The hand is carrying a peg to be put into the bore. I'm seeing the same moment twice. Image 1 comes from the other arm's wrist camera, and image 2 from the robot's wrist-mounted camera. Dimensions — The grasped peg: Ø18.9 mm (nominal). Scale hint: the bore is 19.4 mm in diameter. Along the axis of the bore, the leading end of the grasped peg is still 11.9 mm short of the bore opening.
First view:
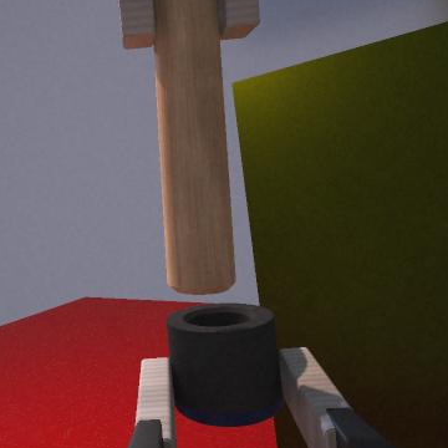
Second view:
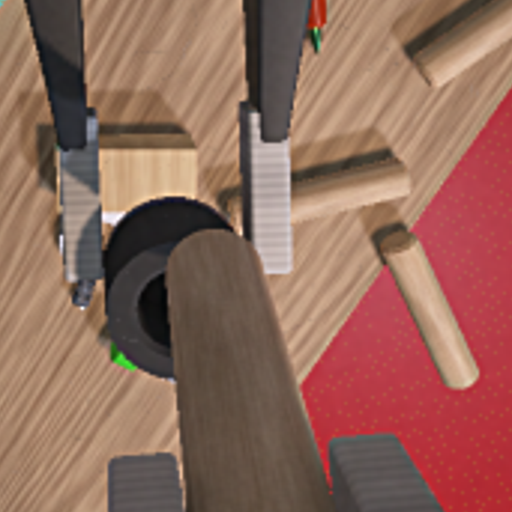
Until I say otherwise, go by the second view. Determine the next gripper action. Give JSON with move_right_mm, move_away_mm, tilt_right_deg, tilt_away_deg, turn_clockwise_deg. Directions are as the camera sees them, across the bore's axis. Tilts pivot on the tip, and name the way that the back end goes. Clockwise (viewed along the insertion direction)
{"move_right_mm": -8.2, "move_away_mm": 14.4, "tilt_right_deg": 2, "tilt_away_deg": 0, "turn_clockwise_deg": 0}
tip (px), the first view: [201, 289]
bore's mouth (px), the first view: [218, 316]
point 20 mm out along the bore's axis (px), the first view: [211, 252]
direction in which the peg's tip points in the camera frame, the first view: [0.05, 1.00, -0.05]
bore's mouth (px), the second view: [182, 312]
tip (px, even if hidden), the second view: [213, 269]
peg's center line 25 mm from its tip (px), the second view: [225, 333]
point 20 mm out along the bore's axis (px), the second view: [193, 362]
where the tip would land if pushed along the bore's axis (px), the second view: [206, 243]
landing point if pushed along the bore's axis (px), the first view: [206, 332]
